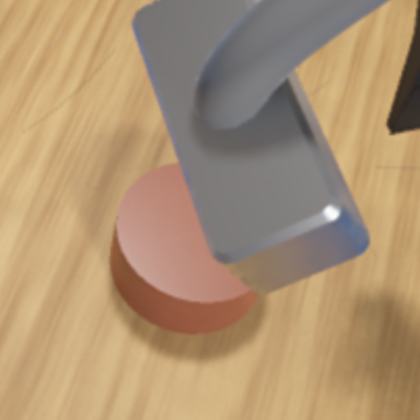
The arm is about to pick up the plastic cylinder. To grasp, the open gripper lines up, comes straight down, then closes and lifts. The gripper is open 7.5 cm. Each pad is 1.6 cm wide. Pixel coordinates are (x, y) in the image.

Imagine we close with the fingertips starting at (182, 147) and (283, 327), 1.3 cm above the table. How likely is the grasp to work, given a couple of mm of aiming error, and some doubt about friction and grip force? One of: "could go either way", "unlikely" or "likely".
likely
